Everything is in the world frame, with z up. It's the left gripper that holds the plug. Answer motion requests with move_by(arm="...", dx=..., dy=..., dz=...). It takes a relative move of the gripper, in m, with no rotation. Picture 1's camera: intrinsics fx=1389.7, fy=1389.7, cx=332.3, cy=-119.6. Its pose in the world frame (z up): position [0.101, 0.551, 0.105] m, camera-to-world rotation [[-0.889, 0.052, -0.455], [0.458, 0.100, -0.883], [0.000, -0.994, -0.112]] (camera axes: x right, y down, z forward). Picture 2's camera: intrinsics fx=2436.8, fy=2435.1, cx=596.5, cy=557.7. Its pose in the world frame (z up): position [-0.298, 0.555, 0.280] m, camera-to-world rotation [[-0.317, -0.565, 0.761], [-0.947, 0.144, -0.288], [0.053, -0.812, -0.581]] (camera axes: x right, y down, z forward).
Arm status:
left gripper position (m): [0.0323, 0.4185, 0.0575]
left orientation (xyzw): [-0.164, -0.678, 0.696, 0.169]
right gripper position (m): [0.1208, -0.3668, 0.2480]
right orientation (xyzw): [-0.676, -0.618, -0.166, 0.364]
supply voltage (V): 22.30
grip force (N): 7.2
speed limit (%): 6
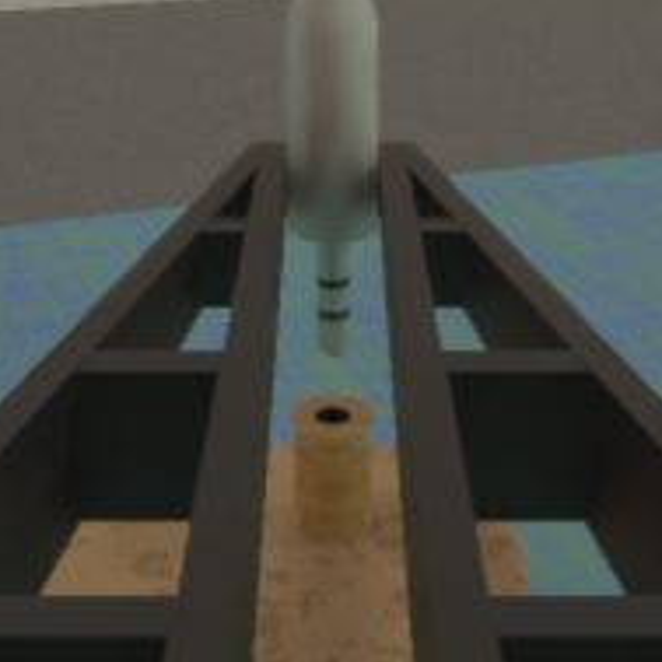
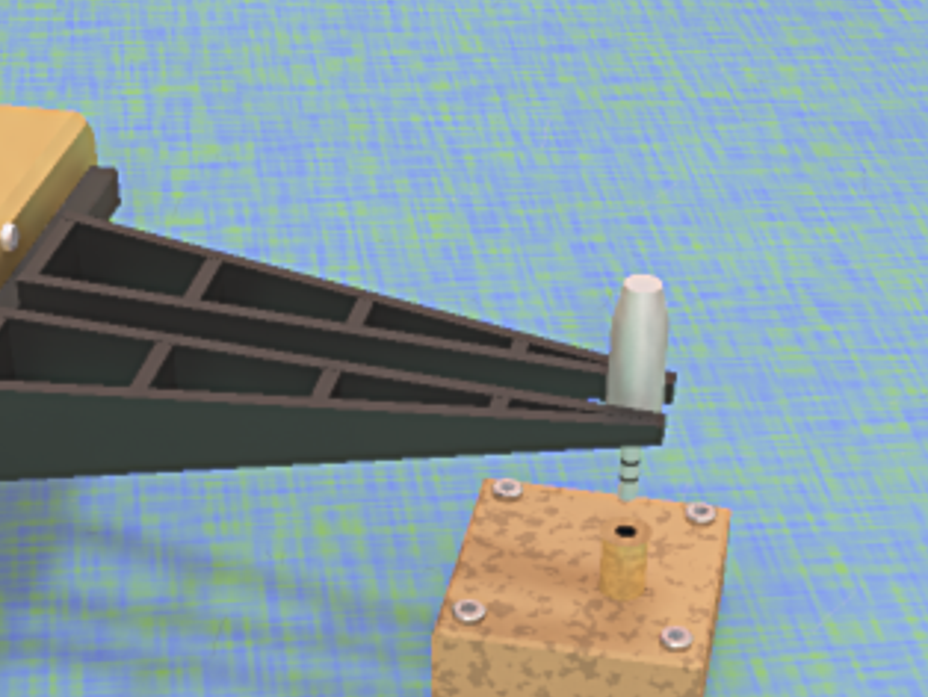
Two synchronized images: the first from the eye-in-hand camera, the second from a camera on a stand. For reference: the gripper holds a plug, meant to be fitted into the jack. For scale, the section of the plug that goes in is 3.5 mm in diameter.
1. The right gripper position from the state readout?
[0.1208, -0.3668, 0.2480]
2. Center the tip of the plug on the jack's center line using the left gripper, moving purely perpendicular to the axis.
move_by(arm="left", dx=0.0000, dy=-0.0002, dz=0.0000)
